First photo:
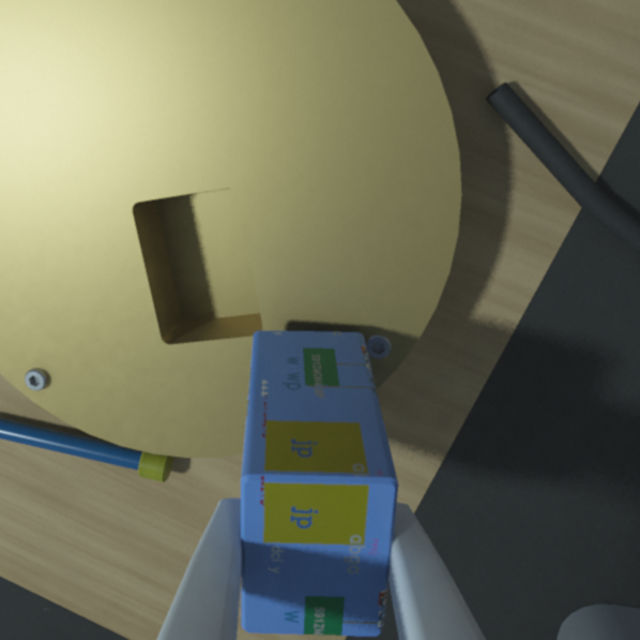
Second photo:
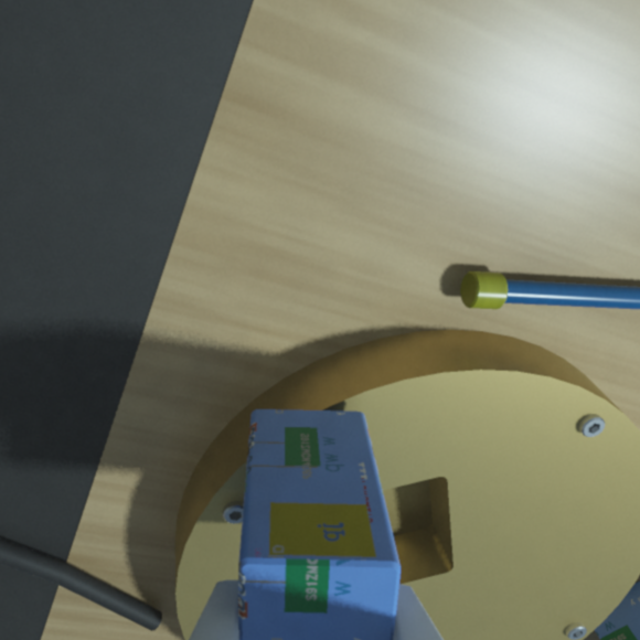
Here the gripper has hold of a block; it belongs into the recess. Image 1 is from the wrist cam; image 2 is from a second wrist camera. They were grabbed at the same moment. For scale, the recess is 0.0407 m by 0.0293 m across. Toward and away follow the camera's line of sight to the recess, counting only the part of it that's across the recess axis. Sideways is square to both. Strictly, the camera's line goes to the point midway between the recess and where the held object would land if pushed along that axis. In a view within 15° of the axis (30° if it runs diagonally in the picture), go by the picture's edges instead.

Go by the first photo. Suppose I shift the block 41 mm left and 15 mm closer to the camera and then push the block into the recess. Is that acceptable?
Not yet. Swing the block's back end 11° left and 3° closer to the camera, pivoting on its leading end. Turn it 12° counterclockwise, as seen from its back end. Then make that move, and guide it straight in.
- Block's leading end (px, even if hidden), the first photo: (306, 395)
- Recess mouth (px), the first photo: (197, 269)
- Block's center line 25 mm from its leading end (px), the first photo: (310, 462)
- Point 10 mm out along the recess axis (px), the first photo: (186, 280)
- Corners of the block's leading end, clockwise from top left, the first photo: (256, 331), (361, 333), (352, 454), (255, 452)
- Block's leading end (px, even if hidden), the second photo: (305, 476)
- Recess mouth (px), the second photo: (402, 537)
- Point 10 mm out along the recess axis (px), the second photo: (413, 565)
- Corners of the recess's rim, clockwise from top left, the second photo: (344, 499), (447, 474), (453, 571), (361, 594)
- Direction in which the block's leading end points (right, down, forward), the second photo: [0.02, -0.35, 0.94]
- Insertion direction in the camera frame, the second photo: [-0.14, -0.47, 0.87]
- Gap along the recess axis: 4 mm
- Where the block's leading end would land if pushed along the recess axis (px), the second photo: (302, 464)
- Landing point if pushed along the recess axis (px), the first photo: (308, 387)
